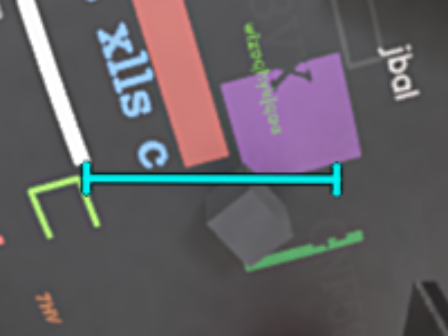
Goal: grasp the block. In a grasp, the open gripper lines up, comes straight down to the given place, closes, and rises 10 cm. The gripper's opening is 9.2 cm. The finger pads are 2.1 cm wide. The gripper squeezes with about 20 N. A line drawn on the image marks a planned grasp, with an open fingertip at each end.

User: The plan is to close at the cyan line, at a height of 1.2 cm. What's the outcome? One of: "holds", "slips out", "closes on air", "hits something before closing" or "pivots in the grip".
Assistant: slips out
